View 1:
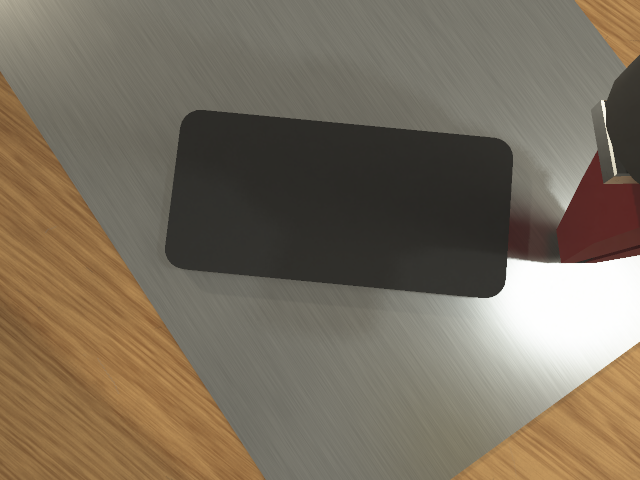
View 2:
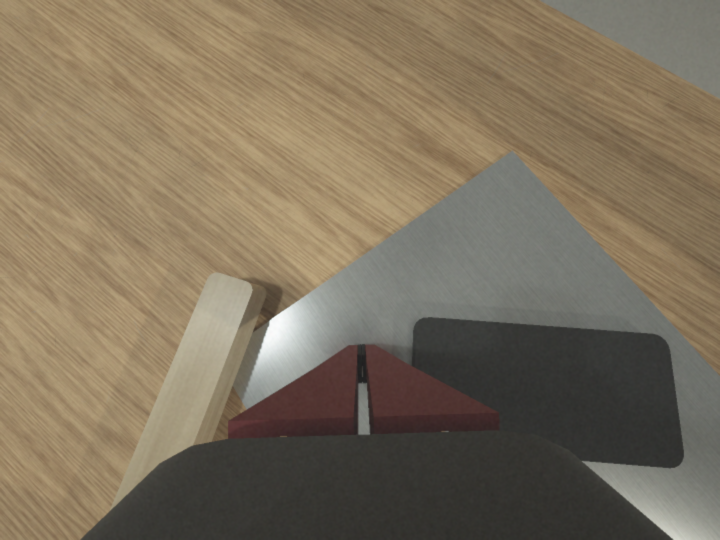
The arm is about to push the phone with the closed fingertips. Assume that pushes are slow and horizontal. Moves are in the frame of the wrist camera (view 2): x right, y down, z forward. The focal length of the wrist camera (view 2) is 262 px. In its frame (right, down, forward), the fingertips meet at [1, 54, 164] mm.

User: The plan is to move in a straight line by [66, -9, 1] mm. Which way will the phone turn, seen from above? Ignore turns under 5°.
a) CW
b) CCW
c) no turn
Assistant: a

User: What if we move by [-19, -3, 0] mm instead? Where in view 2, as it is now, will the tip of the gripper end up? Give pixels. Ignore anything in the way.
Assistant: [330, 351]
